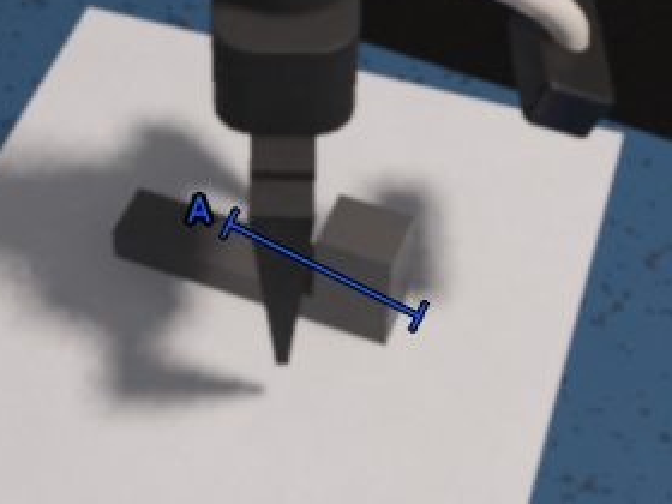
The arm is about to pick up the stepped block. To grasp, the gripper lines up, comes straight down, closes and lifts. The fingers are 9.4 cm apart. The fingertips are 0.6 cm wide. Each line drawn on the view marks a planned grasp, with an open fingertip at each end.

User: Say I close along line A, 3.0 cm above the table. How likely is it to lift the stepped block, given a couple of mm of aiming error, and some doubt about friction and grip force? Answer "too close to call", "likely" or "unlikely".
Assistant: likely
